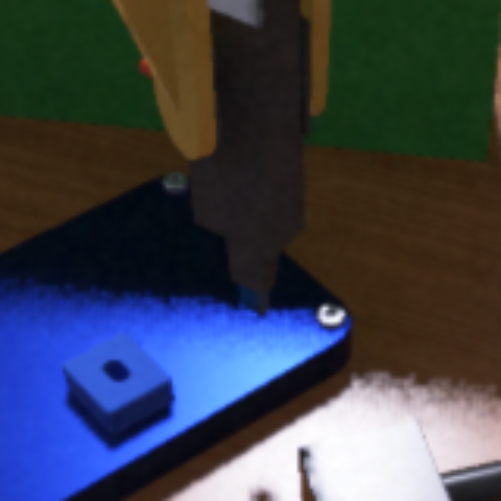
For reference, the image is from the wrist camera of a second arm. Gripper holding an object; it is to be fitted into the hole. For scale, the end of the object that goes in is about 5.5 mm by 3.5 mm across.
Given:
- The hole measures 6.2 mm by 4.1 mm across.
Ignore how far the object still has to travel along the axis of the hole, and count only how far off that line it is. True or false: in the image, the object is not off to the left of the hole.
True

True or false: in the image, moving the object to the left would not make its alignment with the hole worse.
True
